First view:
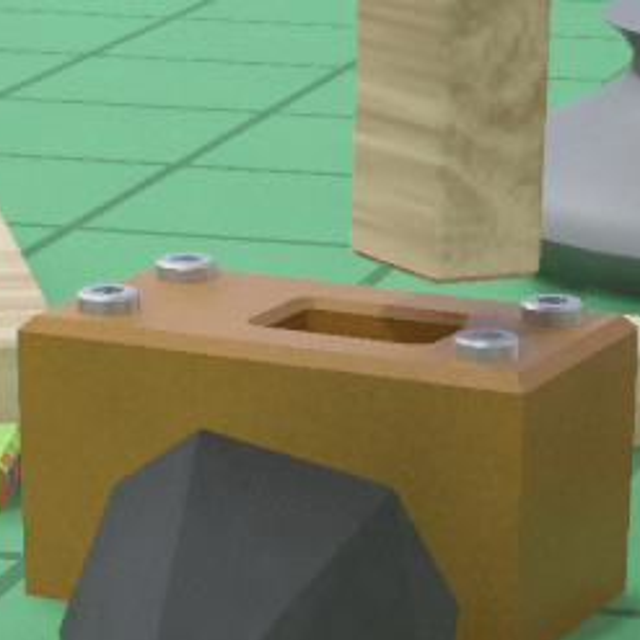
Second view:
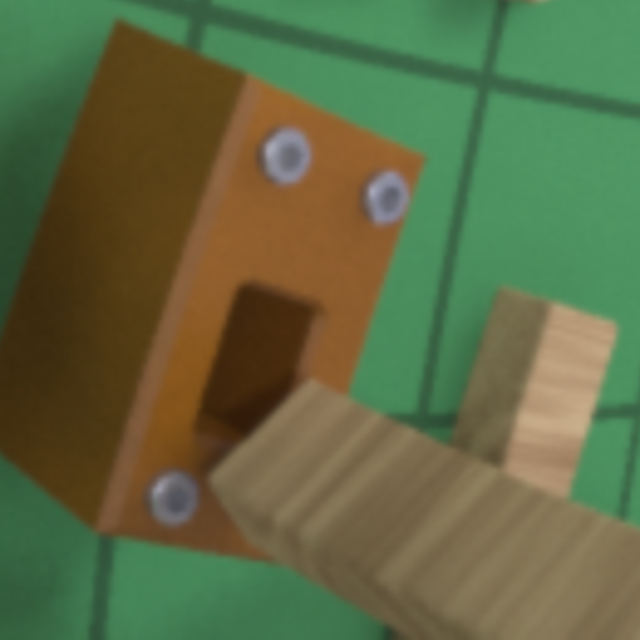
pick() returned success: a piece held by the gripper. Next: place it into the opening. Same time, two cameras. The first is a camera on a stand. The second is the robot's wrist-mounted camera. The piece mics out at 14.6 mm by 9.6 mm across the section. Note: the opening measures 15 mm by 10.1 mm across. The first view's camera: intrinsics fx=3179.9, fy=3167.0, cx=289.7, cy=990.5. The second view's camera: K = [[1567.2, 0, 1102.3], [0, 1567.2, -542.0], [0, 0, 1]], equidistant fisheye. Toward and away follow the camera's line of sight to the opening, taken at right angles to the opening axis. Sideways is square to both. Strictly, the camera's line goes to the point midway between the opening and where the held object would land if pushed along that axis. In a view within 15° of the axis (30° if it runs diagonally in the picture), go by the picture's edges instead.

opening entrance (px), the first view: [362, 319]
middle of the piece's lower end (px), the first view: [443, 266]
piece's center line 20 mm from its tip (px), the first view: [452, 5]
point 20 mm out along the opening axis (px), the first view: [366, 66]
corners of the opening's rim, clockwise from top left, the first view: [251, 322], [307, 297], [473, 317], [421, 343]
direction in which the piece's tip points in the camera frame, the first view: [-0.02, 0.92, 0.39]
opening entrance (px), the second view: [260, 372]
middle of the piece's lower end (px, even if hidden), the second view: [277, 460]
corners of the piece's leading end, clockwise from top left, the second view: [209, 476], [306, 383], [341, 443], [249, 536]
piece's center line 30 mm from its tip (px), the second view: [536, 593]
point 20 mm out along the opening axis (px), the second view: [410, 453]
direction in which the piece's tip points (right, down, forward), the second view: [-0.93, 0.00, 0.36]
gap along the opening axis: 5 mm
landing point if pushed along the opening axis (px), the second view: [243, 439]
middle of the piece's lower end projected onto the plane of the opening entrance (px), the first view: [441, 327]
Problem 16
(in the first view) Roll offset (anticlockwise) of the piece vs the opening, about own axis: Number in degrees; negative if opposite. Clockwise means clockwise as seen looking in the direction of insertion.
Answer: -37
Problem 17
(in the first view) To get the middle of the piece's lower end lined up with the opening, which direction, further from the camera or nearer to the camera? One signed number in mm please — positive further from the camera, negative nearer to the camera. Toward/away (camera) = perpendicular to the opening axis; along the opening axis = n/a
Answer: 2
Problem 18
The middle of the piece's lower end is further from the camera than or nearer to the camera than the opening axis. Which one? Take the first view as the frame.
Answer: nearer
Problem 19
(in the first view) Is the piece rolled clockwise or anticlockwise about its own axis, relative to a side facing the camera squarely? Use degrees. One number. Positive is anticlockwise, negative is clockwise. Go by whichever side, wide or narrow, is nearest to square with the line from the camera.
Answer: 29
